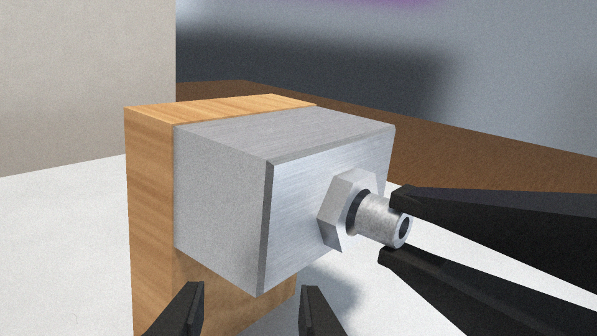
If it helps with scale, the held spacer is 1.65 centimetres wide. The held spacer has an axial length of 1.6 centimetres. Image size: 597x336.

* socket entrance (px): (359, 212)
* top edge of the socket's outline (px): (368, 189)
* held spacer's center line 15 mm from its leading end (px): (402, 227)
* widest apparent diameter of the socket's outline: 51 px
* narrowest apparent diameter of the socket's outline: 21 px
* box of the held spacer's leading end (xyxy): [354, 193, 376, 234]
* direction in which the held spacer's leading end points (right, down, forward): [-0.78, -0.27, 0.57]
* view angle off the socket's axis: 66°
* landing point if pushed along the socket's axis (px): (358, 210)
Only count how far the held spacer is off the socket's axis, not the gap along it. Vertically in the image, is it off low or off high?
High
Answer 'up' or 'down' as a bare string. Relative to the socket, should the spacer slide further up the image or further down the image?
down
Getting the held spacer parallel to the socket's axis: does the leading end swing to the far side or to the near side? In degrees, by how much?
near side, 1°
